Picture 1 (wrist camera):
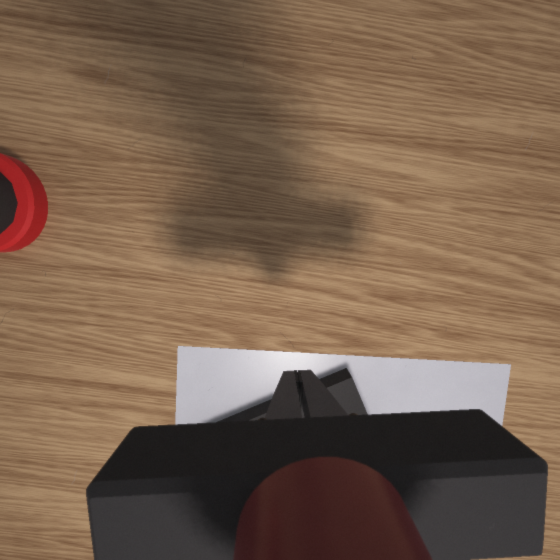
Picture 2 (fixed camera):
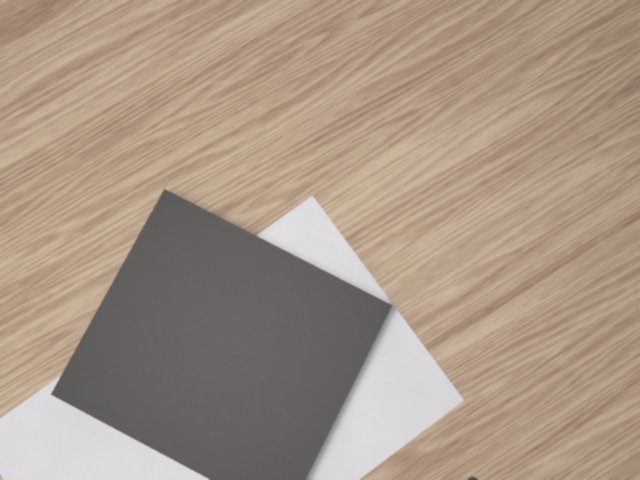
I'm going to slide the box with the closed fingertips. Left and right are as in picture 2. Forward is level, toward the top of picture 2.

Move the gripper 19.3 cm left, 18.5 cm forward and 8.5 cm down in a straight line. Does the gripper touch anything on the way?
No
